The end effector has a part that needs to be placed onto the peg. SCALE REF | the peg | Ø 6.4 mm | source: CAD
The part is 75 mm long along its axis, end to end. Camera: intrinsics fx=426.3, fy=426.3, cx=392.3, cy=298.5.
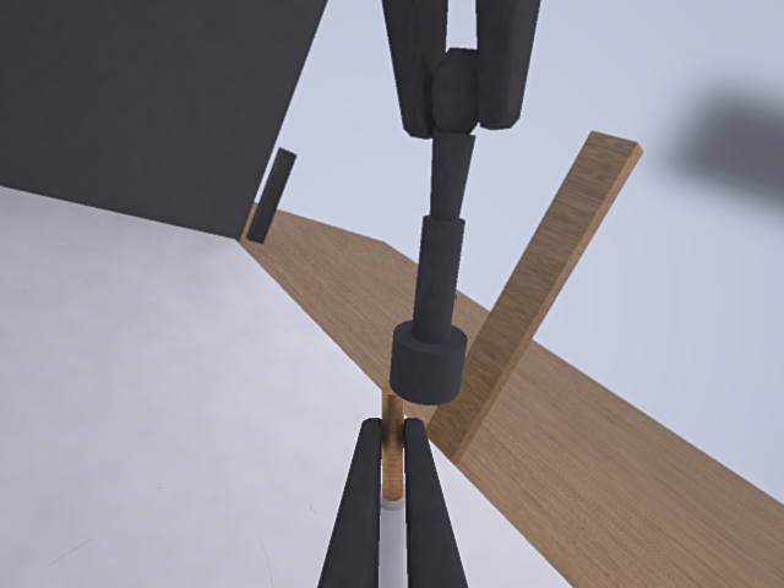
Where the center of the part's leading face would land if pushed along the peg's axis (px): [423, 403]
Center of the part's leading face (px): [424, 384]
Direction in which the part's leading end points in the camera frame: [-0.07, 0.92, 0.38]
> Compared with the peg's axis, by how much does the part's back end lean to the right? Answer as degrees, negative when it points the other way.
4
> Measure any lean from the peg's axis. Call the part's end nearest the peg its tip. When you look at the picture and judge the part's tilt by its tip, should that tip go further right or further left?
The tip should go further right.
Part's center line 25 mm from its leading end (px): [435, 294]
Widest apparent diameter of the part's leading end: 71 px
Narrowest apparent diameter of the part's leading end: 39 px
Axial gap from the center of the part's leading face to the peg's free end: 5 mm
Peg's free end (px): [392, 389]
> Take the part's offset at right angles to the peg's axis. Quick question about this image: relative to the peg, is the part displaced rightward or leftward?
It's displaced rightward.
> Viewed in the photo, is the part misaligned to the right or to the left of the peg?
Right
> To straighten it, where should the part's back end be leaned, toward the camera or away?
It should be leaned away from the camera.
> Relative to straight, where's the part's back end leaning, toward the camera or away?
It's leaning toward the camera.
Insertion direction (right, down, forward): [0.00, 0.97, 0.26]
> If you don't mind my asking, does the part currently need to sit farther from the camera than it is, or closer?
farther
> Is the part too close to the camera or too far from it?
Too close
